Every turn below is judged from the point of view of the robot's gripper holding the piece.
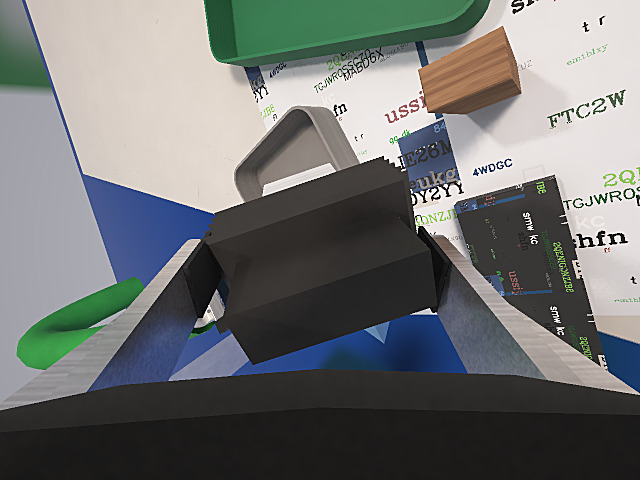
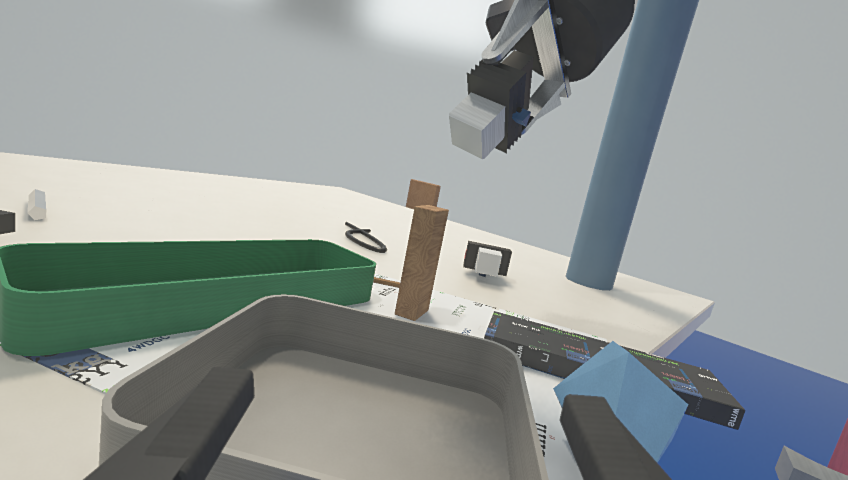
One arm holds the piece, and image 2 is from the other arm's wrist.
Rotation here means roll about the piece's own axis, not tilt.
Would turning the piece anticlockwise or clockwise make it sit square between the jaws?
clockwise
